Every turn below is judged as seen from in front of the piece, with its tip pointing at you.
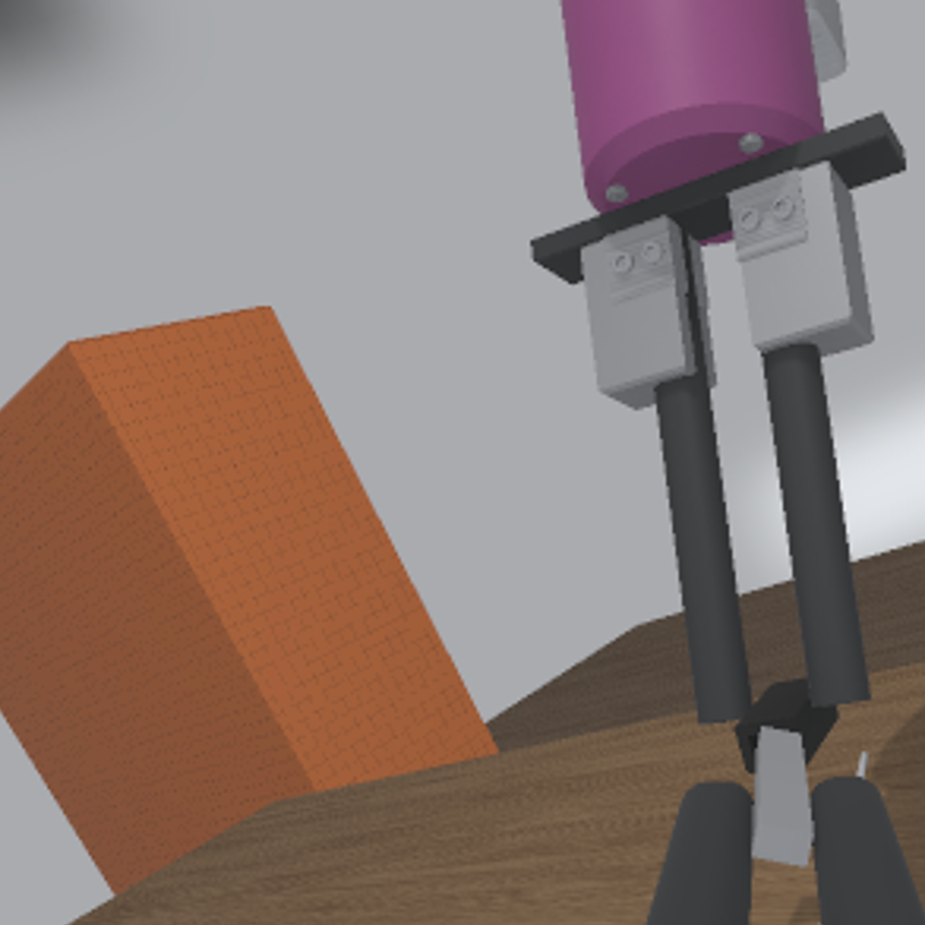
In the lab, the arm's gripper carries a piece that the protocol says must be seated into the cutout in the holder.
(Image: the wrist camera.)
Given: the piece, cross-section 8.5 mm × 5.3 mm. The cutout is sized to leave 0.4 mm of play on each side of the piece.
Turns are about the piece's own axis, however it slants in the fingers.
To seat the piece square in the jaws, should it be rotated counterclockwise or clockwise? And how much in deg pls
13° clockwise
